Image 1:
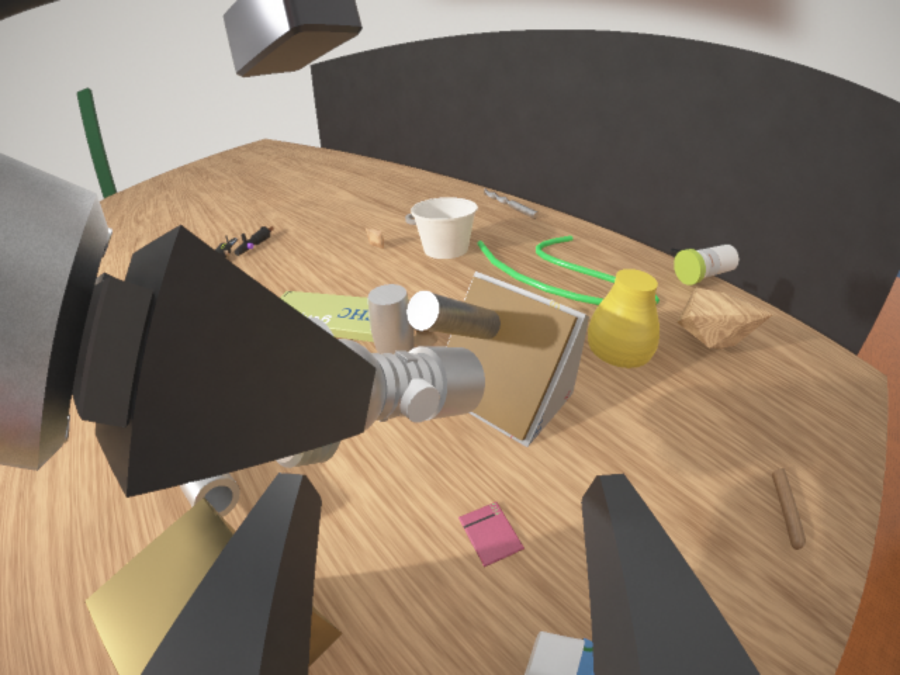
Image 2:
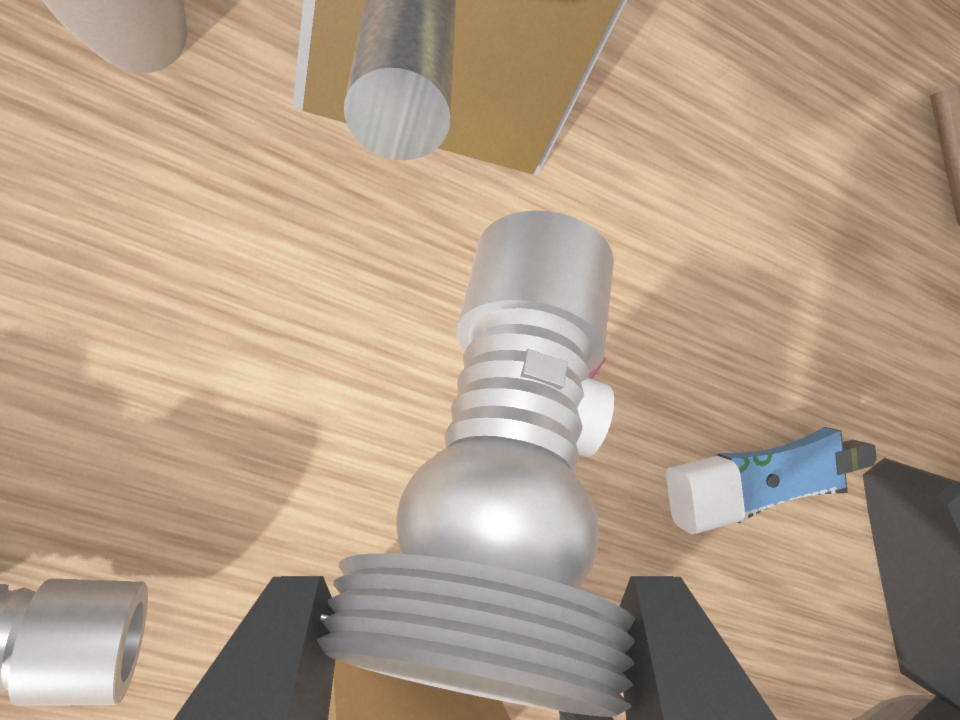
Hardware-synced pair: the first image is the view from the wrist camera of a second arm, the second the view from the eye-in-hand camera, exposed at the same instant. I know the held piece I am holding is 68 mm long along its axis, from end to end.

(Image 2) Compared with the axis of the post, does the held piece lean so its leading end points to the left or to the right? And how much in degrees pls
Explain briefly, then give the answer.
Leading end at x=544, y=258
50 mm back along its center line: x=495, y=538
If it were straight, that would be at x=564, y=537
The difference has a component of 67.4 px to the left
At about 7.41 px/mm, that's 67.4 / 7.41 = 9.1 mm
Its rear end leans asin(9.1 / 50) = 10° that way, so its leading end points to the right
Answer: 10 degrees right
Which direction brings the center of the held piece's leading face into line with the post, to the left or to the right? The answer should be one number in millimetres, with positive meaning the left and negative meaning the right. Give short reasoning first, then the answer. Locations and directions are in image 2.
Leading end at x=544, y=258, post at x=397, y=117
Gap along the axis ≈ 4.4 mm
Pushed straight on, it lands at x=543, y=240
Its miss has a component of 145.5 px to the right
Scale that way ≈ 6.1 px/mm
Offset = 145.5 / 6.1 = 23.9 mm
Answer: +23.9
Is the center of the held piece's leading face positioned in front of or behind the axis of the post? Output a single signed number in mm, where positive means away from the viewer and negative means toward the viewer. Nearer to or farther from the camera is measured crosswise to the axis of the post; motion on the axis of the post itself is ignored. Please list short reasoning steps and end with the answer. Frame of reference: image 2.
Image 2: leading end at x=544, y=258, post at x=397, y=117
Image 1: leading end at x=459, y=380, post at x=422, y=310
Let g be the gap along the axis, d the offset away from image 2's camera, and s the offset to the right in image 2
s ≈ 23.8 mm
In image 2 it looks 18.6 mm out along the axis: 0.58 g + 0.79 d - 0.16 s = 18.6
In image 1 it looks 21.8 mm across the axis (down is positive): 0.99 d - 0.13 s = 21.8
Solving: g = 4.4 mm, d = 25.1 mm
Answer: +25.1
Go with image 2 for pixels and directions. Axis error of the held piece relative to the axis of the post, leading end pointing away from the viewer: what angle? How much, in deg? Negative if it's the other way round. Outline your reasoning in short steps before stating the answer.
If it were straight, the held piece would be seen about 47° from end-on
It's seen about 50° from end-on
Its rear end leans 50 - 47 = 3° away from the viewer, so its leading end points toward the viewer
Answer: -3
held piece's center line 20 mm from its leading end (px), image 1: x=417, y=383
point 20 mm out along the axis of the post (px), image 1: x=388, y=302
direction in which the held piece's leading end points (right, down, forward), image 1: [0.69, 0.01, 0.72]
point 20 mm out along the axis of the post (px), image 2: x=385, y=211
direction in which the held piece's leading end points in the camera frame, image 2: [0.18, -0.84, 0.50]
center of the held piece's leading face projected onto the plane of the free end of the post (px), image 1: x=466, y=380
